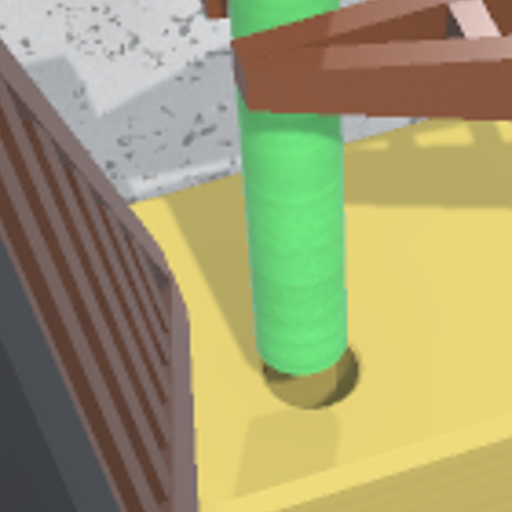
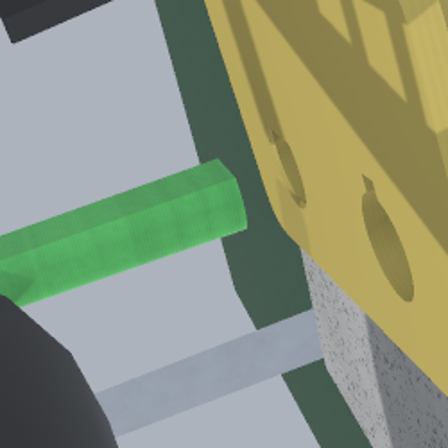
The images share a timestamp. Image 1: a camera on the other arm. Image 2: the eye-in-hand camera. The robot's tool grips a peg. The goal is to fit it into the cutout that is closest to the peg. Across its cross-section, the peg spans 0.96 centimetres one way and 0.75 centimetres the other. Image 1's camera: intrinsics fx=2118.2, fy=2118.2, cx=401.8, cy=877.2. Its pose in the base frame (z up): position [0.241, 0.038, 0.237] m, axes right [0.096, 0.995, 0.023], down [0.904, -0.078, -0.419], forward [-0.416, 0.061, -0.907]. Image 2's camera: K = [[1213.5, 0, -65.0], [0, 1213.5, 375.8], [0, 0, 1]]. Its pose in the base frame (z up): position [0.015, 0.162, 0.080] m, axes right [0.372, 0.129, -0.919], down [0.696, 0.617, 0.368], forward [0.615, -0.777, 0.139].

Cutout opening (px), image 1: (311, 366)
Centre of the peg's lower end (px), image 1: (301, 339)
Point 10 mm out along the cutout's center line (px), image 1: (309, 304)
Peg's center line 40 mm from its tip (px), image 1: (285, 22)
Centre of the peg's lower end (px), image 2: (232, 189)
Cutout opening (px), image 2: (285, 162)
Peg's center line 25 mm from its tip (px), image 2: (25, 262)
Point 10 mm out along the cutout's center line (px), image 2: (201, 197)
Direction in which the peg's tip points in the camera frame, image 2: [0.94, -0.32, -0.12]
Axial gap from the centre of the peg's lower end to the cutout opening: 6.3 mm
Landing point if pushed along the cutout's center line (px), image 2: (284, 167)
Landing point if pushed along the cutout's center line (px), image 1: (302, 377)
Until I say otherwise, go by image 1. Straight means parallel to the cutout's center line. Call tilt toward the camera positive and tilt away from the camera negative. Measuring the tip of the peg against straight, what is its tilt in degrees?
+3°
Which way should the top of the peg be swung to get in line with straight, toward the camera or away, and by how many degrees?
Toward the camera, 3°
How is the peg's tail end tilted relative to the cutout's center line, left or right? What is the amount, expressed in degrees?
Left, 1 degree
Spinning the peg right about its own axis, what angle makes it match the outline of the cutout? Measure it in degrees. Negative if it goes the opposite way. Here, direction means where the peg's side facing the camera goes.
2
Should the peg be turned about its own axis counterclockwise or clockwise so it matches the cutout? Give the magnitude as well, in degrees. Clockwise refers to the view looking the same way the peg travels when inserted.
Counterclockwise, 2 degrees
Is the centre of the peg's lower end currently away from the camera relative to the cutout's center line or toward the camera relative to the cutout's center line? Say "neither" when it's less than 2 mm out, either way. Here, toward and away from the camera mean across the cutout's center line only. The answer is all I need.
neither
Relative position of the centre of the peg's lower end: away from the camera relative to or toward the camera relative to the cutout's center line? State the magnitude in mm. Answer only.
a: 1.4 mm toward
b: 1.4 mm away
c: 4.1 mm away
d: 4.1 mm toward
a
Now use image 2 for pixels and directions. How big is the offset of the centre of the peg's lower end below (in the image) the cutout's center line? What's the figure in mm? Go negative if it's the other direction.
0.5
